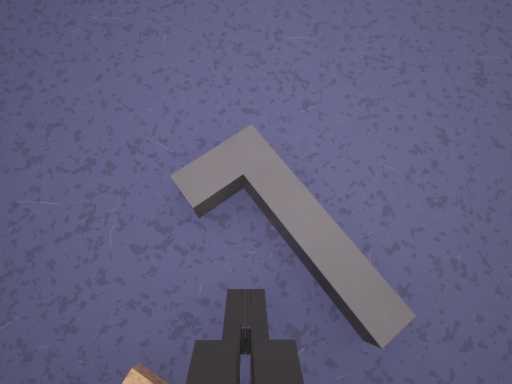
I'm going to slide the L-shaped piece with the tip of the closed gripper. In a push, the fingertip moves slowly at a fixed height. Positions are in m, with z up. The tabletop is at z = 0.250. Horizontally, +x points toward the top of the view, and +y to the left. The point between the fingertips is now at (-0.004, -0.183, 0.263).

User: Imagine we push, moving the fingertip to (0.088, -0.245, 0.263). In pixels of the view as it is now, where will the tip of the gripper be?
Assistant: (334, 162)

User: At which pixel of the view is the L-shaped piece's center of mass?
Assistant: (284, 217)

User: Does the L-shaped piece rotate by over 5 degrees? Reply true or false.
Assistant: true
